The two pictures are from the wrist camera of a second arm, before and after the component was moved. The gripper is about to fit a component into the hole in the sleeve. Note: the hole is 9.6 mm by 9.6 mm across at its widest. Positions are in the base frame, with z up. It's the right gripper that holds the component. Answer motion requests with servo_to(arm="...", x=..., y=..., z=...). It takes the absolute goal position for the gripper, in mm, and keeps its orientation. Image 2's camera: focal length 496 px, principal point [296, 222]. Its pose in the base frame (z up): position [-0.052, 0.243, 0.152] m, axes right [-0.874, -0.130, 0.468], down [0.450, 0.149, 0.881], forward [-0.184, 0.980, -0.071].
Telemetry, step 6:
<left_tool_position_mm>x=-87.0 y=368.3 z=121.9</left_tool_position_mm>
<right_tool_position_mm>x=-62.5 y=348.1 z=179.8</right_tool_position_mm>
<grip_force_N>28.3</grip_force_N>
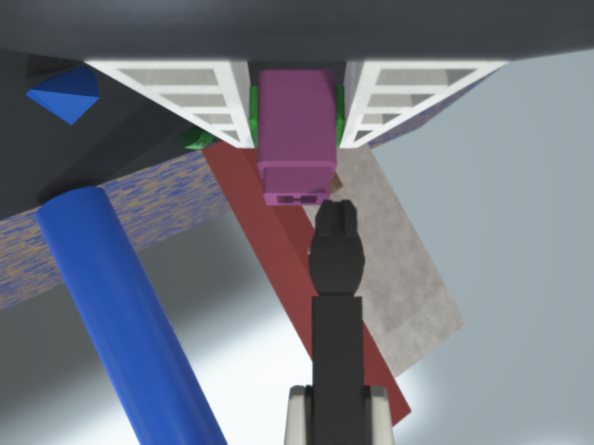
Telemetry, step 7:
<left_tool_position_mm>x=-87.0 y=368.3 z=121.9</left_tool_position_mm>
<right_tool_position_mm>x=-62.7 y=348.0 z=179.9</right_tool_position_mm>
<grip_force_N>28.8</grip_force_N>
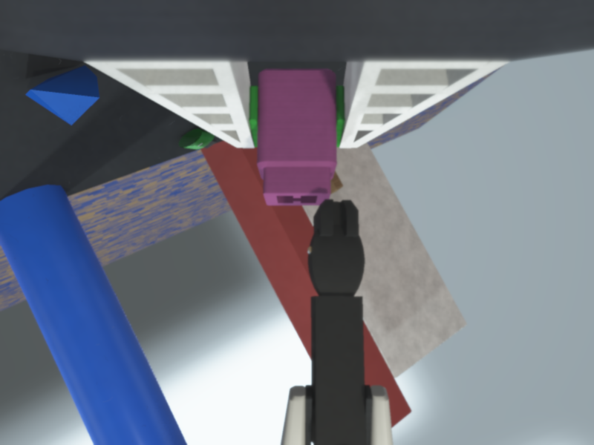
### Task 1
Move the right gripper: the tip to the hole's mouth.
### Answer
servo_to(arm="right", x=-57.1, y=356.7, z=174.4)
